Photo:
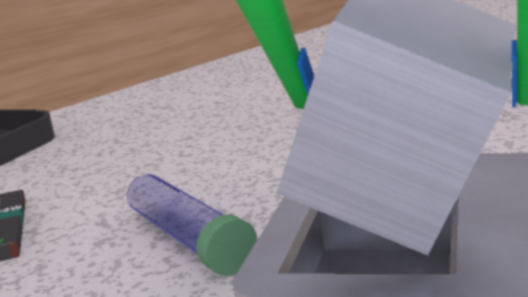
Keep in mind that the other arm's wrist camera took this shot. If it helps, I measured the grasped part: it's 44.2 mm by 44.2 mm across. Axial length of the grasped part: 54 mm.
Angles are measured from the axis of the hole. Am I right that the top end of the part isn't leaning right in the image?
No
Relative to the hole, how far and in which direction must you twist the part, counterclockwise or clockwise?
Twist it 3° counterclockwise.
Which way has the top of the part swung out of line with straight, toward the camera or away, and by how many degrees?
Toward the camera, 17°
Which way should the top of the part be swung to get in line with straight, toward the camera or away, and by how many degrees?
Away from the camera, 17°
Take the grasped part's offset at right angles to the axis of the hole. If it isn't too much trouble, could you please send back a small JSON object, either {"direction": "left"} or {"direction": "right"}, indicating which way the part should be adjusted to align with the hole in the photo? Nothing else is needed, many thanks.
{"direction": "right"}
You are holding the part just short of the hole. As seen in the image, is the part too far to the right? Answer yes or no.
No
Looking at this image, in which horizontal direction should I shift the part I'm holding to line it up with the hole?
To the right.
